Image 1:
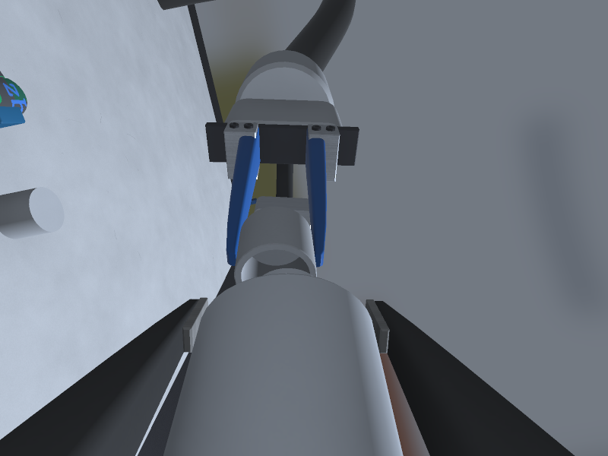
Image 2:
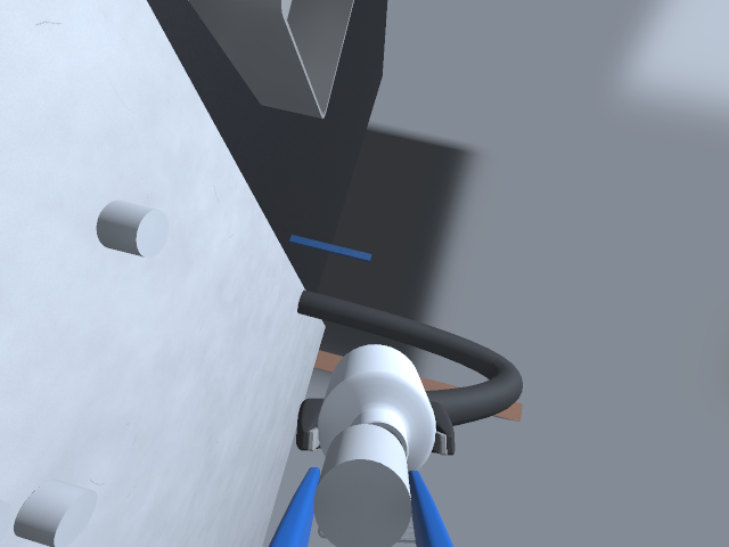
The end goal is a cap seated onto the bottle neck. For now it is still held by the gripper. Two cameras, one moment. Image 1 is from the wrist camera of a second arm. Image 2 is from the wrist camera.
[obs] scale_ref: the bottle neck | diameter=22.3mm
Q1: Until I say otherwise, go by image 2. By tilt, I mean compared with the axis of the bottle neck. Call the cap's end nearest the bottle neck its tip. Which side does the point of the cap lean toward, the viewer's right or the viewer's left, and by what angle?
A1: The viewer's right, 2°
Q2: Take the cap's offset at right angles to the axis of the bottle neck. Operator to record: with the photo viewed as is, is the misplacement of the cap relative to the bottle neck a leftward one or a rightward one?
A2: Leftward
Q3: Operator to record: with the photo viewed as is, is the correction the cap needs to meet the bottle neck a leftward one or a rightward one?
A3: Rightward
